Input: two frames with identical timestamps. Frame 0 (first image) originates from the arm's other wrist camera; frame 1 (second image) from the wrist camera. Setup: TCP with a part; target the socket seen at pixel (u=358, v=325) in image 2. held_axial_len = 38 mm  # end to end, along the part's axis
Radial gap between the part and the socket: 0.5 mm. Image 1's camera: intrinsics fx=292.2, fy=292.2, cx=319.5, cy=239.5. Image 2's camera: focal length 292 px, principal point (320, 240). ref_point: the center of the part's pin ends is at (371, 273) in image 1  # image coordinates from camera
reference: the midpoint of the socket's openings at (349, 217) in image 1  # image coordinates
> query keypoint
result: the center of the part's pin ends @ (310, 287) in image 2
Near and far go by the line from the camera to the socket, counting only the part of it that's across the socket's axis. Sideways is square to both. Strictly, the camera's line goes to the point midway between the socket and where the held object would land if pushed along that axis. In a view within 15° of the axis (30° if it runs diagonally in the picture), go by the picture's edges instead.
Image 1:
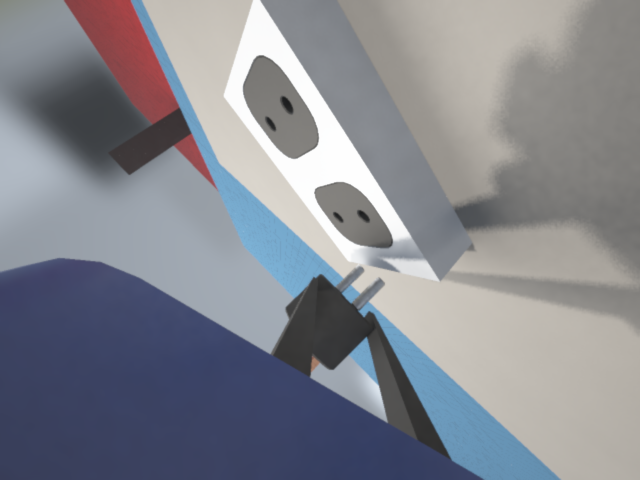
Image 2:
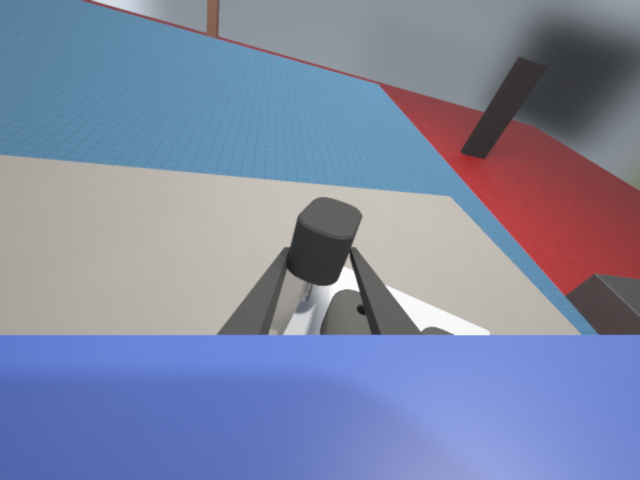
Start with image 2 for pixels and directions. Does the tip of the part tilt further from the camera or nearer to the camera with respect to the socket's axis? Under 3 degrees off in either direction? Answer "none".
Nearer
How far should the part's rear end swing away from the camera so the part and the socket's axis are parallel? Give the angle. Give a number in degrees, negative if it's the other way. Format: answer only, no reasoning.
-11
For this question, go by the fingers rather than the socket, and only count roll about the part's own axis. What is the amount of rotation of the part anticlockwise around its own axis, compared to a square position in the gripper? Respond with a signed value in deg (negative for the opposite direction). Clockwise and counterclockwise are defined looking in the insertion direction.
-16
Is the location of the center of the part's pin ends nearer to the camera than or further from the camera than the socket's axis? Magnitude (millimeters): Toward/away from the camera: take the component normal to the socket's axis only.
Further, 2.6 mm
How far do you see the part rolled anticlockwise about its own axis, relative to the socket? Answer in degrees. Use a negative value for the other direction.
0
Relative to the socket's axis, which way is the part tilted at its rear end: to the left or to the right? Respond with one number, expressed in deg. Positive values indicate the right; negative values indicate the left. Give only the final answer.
-5
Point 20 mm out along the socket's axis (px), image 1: (313, 251)
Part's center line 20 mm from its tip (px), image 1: (337, 306)
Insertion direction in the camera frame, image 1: [0.70, -0.66, 0.29]
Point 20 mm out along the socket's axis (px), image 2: (375, 299)
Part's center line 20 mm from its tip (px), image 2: (321, 251)
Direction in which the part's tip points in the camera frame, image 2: [-0.25, 0.85, 0.47]
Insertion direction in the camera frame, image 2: [-0.26, 0.73, 0.64]
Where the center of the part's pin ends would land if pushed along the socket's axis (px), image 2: (307, 293)
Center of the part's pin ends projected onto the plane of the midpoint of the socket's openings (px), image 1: (378, 265)
